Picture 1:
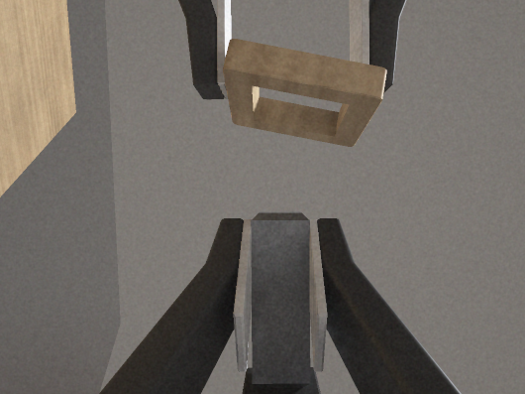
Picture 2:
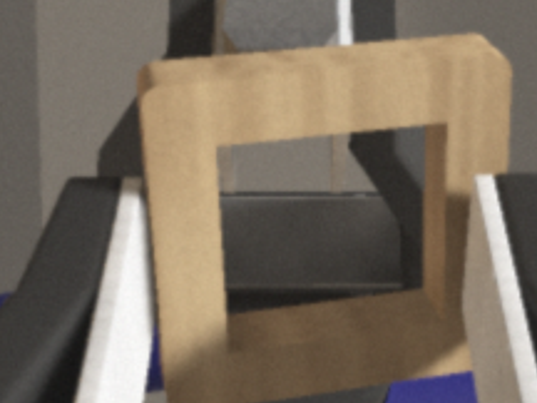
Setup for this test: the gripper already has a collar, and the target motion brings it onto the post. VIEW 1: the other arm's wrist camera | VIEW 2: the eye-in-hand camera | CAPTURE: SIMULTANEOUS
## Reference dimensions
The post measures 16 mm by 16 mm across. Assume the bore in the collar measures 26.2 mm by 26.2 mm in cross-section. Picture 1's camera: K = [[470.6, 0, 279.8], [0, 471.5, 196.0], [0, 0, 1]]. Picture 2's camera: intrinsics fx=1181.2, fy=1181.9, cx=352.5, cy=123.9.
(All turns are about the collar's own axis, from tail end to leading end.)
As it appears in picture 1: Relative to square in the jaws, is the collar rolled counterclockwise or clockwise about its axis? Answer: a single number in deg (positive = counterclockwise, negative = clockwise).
-1
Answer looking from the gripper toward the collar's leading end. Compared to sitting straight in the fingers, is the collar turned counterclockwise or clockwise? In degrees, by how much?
counterclockwise, 1 degree
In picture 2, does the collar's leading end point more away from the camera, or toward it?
away
